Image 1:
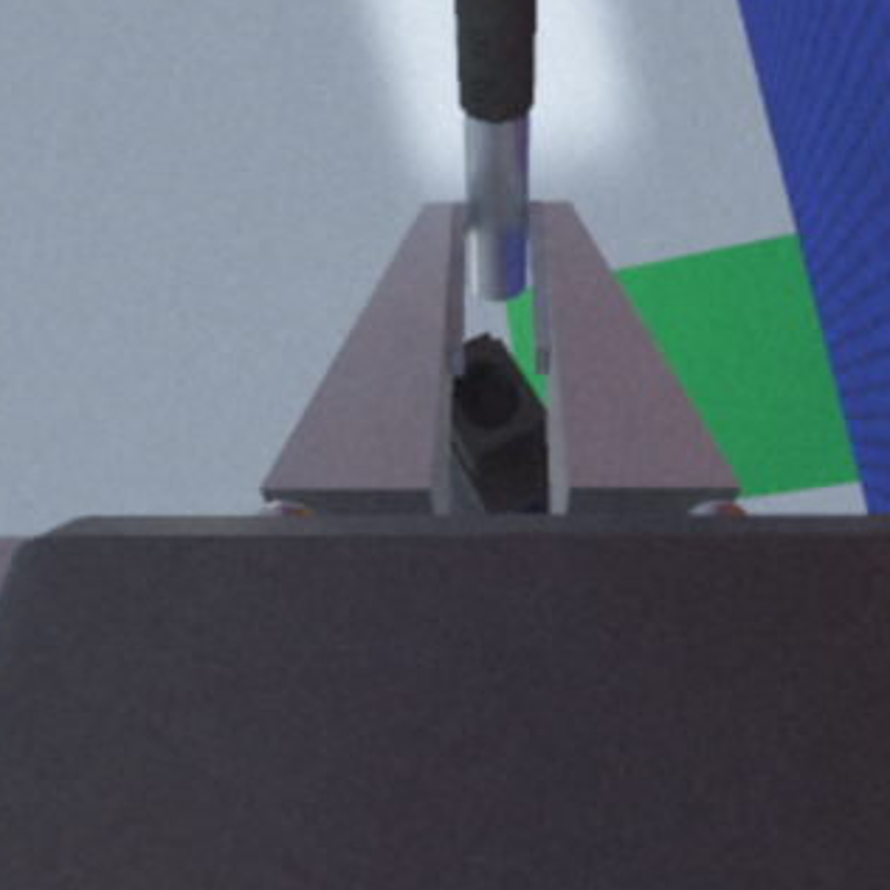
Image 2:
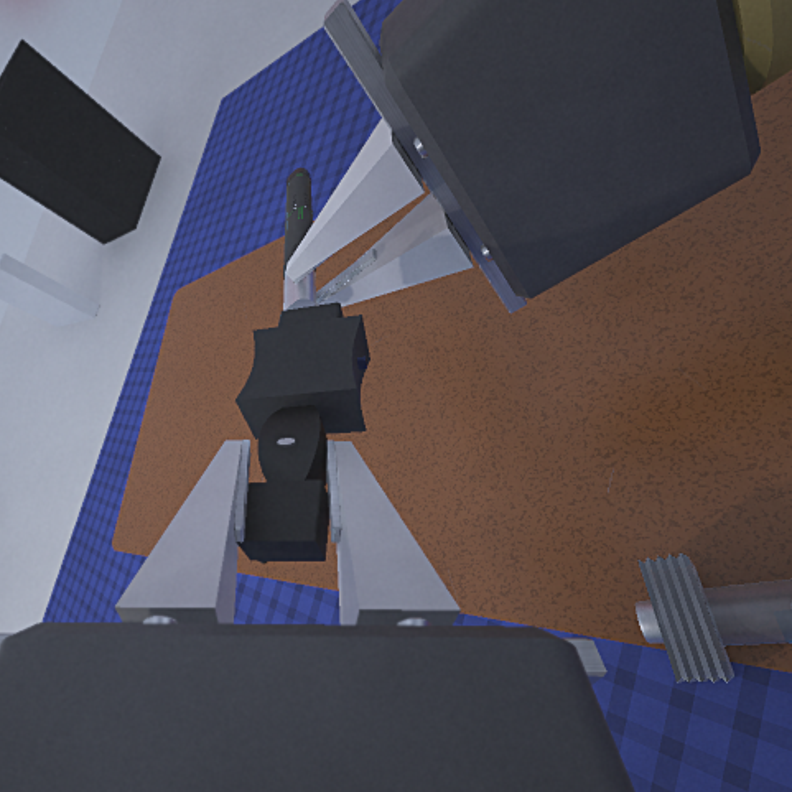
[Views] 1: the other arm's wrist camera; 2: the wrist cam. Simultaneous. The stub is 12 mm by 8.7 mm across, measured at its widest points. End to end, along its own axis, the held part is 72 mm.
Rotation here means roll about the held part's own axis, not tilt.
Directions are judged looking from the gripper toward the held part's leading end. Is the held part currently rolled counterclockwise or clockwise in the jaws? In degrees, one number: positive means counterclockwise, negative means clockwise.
16
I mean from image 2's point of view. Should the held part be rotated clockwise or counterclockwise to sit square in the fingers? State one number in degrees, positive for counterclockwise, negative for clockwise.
-16
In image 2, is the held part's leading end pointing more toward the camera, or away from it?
Away
